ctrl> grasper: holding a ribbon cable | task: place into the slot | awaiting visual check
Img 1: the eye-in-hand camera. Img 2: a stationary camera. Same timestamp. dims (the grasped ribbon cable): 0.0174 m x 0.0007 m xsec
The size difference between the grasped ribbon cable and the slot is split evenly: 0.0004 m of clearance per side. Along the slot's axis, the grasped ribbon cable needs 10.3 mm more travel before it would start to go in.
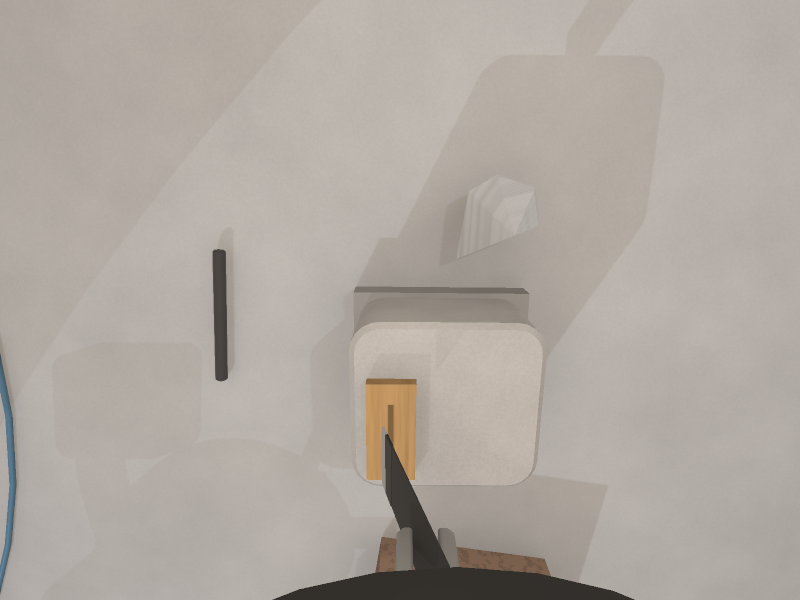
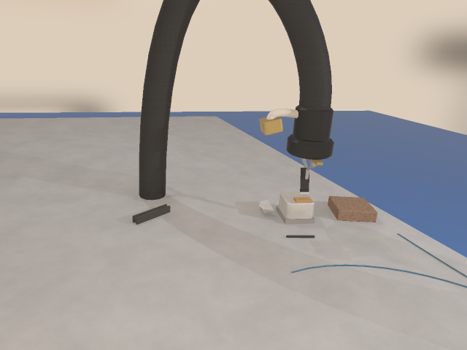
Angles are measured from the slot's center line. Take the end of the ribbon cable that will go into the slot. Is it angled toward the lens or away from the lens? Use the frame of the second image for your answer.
Toward the lens
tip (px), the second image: [304, 194]
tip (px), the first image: [383, 455]
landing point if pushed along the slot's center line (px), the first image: [384, 435]
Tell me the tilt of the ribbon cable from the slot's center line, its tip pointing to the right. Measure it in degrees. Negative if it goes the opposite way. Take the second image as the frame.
6
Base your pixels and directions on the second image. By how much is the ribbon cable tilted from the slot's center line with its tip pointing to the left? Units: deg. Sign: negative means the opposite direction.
-6
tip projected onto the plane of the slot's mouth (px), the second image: [303, 199]
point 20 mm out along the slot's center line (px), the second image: [304, 188]
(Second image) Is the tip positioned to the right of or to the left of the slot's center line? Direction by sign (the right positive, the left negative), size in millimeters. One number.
1.4
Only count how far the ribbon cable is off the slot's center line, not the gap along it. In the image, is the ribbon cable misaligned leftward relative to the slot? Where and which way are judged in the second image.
No
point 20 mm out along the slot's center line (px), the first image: [388, 474]
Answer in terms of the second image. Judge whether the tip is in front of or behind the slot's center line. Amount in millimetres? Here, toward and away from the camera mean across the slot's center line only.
1.4 mm in front
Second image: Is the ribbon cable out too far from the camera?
No
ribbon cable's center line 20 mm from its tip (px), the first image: [402, 502]
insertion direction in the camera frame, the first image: [0.00, -0.25, 0.97]
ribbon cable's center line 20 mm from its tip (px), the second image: [304, 183]
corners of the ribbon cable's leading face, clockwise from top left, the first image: [381, 427], [384, 426], [384, 482], [381, 483]
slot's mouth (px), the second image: [303, 198]
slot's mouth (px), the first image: [390, 433]
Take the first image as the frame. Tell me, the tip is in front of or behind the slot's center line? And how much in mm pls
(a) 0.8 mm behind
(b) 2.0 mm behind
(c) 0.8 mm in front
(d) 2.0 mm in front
a
